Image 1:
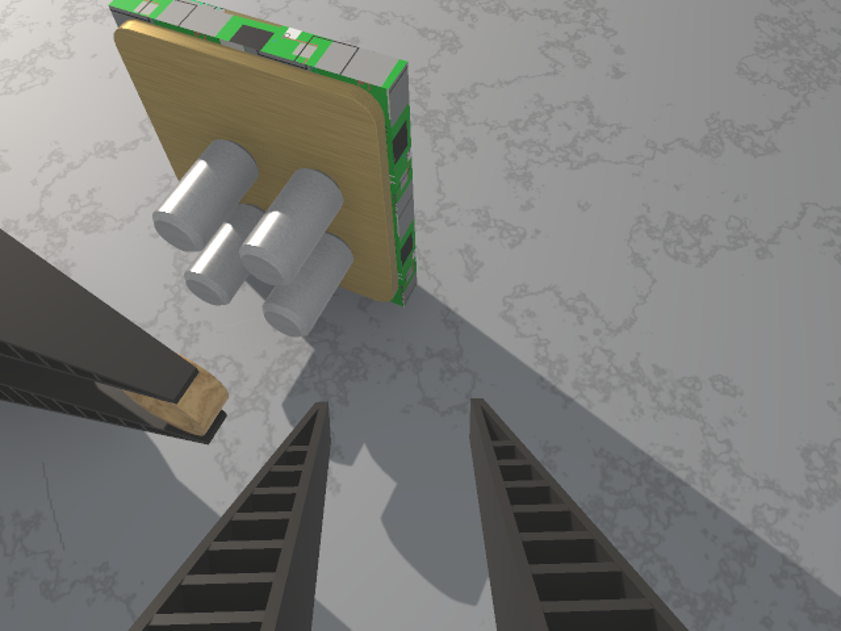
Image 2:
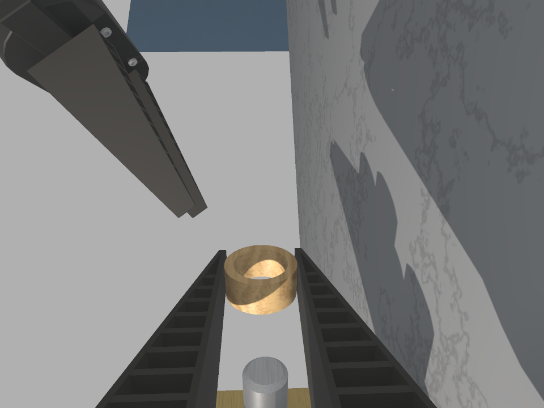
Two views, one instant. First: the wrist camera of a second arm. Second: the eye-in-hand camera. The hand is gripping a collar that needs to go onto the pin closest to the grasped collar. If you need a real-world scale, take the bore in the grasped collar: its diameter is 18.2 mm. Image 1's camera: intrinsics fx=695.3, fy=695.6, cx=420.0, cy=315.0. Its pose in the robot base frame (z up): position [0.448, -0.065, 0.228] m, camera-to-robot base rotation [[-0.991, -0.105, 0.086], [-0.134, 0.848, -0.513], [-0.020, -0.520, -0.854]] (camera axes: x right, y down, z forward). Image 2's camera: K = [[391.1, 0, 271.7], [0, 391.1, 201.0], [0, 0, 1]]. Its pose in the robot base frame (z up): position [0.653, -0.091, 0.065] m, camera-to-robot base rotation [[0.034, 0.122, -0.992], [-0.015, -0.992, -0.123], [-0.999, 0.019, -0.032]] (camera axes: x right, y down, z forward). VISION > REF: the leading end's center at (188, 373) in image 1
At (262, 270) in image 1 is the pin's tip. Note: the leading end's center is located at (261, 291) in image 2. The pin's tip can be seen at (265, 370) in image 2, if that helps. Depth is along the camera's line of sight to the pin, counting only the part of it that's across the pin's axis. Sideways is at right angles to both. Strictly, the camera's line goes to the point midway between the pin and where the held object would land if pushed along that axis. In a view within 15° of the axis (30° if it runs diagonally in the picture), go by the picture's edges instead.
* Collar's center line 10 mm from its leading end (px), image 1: (166, 405)
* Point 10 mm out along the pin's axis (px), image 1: (243, 297)
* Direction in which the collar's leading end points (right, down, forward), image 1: [0.41, -0.78, 0.47]
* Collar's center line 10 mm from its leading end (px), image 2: (260, 267)
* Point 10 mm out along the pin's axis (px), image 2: (264, 350)
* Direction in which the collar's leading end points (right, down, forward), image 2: [0.00, 0.91, 0.40]
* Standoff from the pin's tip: 37 mm
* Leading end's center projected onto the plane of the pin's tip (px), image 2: (262, 370)
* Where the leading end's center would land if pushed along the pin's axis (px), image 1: (261, 268)

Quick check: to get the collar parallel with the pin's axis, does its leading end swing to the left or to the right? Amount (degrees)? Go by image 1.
0°

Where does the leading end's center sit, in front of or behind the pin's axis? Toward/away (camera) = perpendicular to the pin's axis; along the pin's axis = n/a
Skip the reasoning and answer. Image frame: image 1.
In front

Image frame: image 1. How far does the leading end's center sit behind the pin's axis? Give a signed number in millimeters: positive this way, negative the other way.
-1
